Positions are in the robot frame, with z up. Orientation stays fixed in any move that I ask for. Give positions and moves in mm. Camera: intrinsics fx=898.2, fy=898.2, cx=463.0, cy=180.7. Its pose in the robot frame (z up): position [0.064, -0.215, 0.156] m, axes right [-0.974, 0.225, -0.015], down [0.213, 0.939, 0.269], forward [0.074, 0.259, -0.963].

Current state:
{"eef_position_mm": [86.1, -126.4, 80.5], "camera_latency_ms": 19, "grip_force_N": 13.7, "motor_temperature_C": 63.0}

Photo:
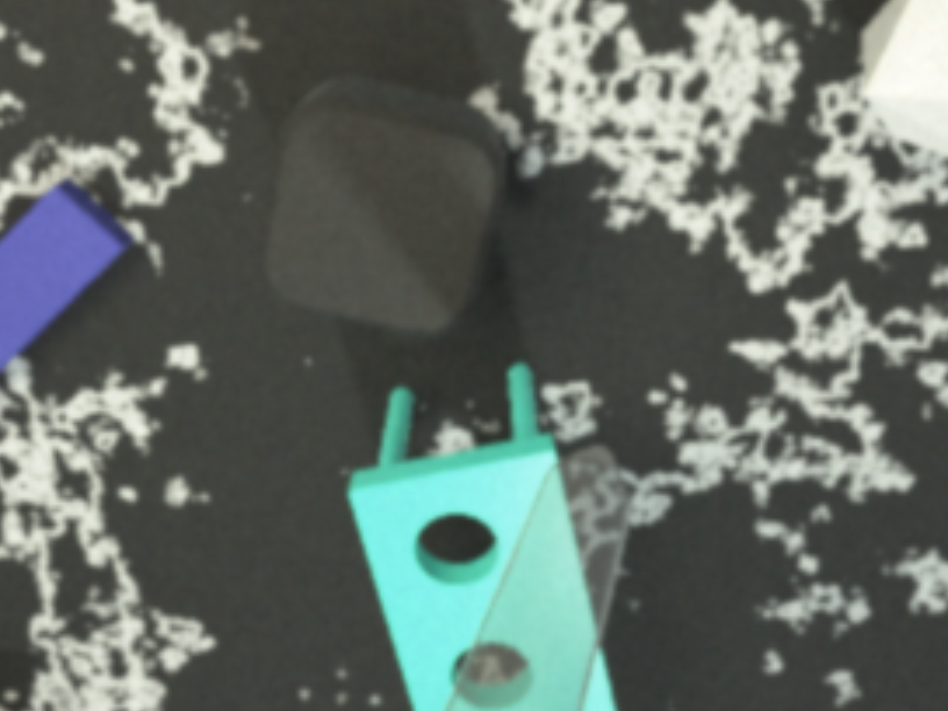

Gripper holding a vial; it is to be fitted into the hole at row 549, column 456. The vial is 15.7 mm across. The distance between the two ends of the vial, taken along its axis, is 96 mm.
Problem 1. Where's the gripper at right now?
[86.1, -126.4, 80.5]

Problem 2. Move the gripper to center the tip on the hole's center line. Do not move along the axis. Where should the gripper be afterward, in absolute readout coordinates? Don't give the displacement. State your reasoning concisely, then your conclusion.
Now at [86.1, -126.4, 80.5]
Move by [30.9, 16.4, 0.0]
x: 86.1 + 30.9 = 117.0
y: -126.4 + 16.4 = -110.0
z: 80.5 + 0.0 = 80.5
So: [117.0, -110.0, 80.5]
